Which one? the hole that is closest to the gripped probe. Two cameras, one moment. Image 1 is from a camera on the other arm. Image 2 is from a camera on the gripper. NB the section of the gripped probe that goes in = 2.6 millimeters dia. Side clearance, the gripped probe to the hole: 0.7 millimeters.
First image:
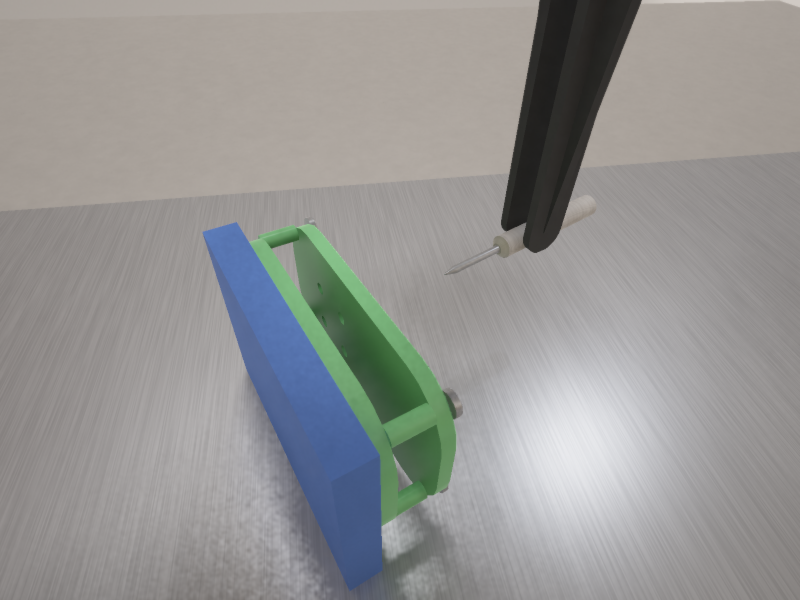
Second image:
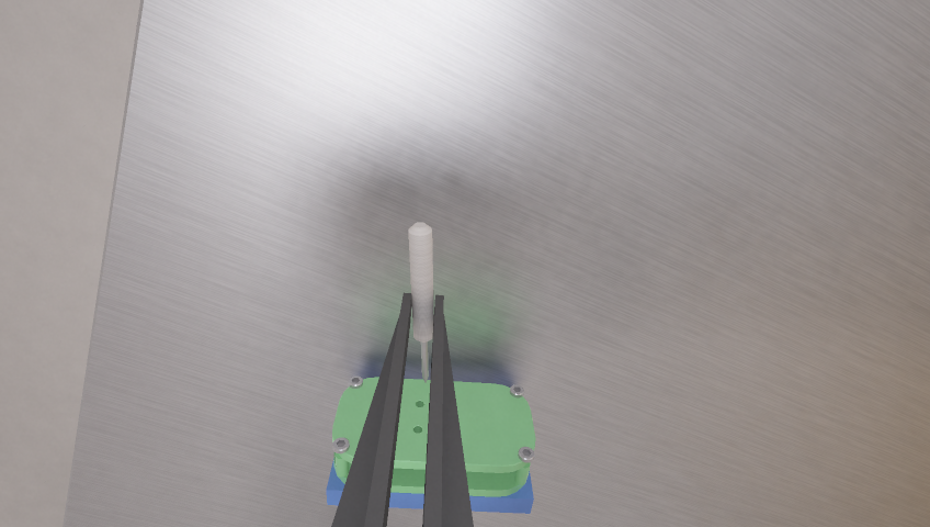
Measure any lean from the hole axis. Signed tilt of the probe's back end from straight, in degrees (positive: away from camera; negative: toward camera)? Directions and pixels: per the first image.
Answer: +2°
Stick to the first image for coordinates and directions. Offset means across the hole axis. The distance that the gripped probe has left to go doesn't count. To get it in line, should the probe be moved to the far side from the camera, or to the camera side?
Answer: To the far side from the camera, 3.7 mm.
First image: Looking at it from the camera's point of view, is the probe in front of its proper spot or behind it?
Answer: front
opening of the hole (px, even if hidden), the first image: (354, 312)
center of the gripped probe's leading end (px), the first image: (444, 274)
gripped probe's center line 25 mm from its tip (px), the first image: (503, 245)
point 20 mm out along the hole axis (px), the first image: (413, 289)
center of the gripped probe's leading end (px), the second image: (425, 383)
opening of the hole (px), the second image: (417, 429)
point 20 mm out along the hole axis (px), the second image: (420, 395)
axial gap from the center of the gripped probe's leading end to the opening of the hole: 29.9 mm
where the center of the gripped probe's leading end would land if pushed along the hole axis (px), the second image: (421, 435)
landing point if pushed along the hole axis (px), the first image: (357, 308)
